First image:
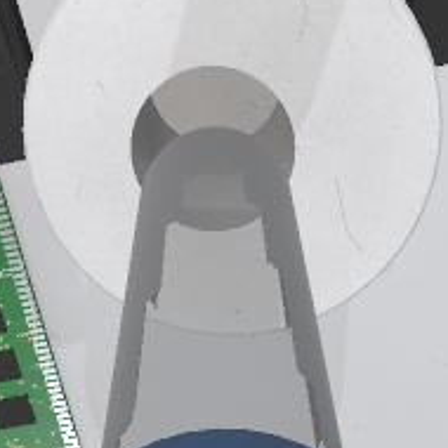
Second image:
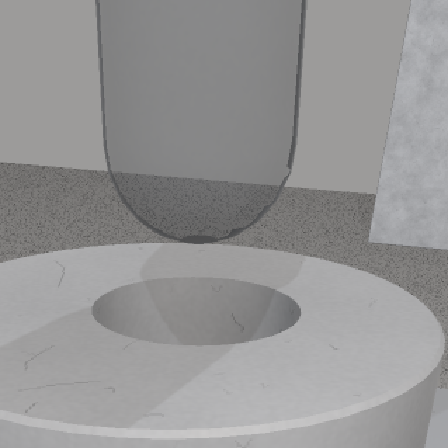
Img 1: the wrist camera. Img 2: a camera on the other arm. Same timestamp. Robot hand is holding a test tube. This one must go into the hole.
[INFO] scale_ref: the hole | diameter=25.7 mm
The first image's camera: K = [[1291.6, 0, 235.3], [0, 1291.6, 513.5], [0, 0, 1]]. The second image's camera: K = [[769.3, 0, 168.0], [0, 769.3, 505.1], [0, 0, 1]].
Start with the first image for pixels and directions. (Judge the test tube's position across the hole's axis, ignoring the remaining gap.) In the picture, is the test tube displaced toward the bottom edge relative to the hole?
Yes
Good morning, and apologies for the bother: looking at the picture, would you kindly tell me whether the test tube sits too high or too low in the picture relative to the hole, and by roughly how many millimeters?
Too low, by 3.1 mm
